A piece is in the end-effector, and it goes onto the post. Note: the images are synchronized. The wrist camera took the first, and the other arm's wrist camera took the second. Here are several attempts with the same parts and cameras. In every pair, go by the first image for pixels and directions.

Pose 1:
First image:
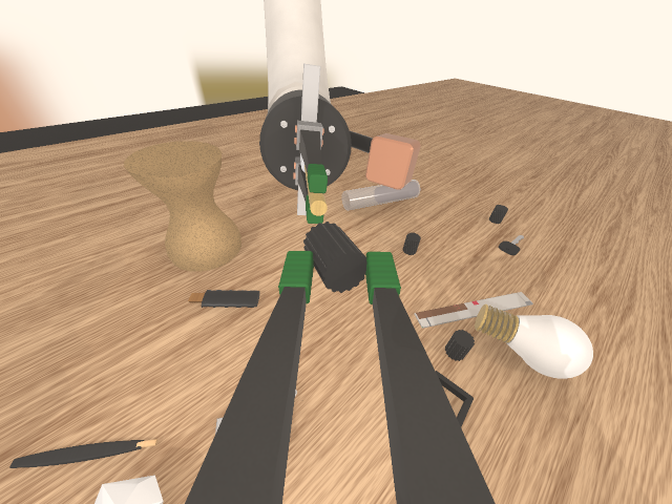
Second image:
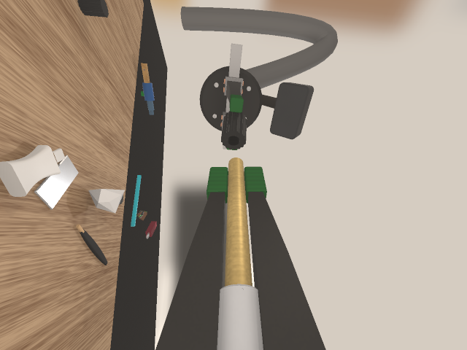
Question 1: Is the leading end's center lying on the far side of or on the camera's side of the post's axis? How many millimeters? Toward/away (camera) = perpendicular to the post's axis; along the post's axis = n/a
Far side, 1 mm

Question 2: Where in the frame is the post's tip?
(318, 208)

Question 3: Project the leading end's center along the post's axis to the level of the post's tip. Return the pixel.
(317, 210)

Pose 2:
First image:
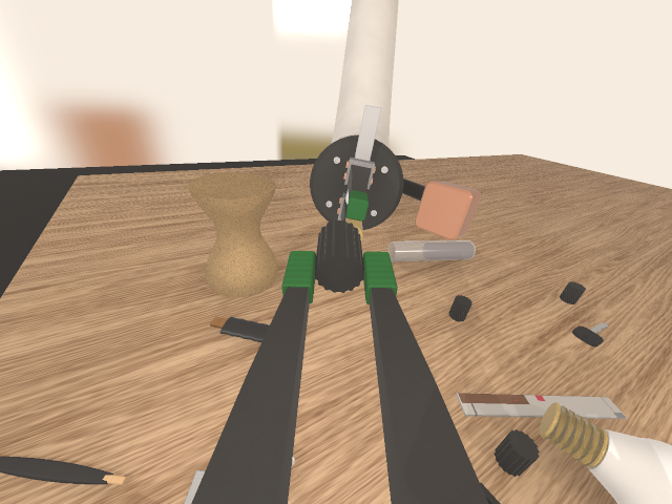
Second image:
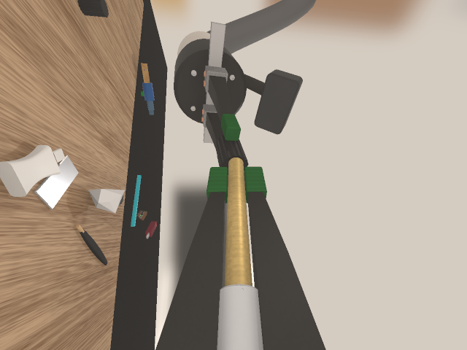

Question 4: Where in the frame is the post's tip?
(352, 235)

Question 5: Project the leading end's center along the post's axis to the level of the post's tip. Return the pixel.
(340, 234)

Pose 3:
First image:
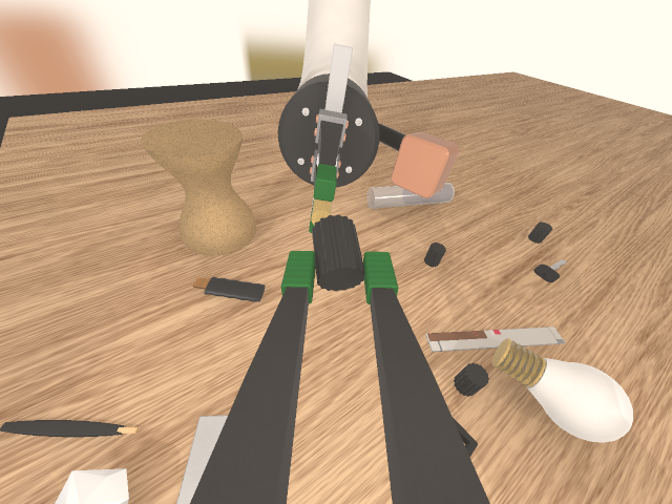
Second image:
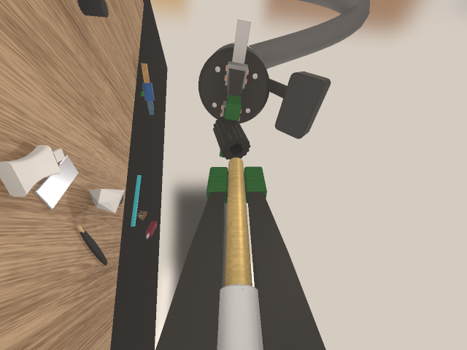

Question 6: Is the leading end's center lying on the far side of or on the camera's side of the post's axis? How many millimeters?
0 mm

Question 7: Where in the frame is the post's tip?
(321, 219)

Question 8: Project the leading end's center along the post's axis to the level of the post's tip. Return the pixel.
(333, 220)

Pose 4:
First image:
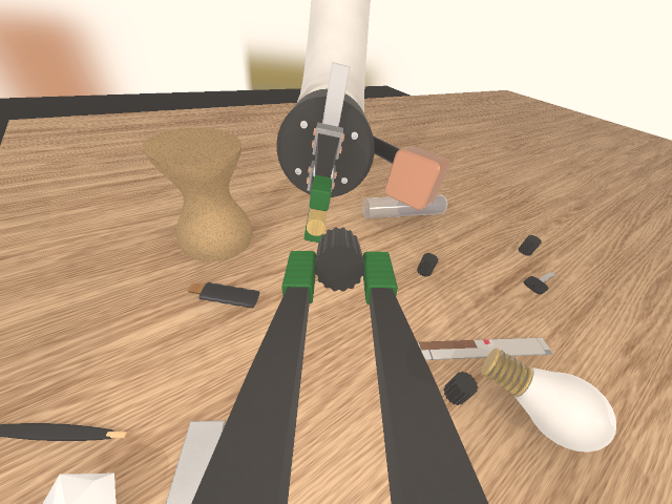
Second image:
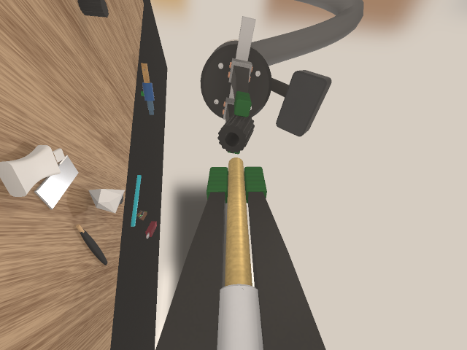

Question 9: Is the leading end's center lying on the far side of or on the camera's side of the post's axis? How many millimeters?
Far side, 3 mm

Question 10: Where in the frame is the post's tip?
(315, 227)

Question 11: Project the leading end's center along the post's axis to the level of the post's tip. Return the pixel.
(338, 235)
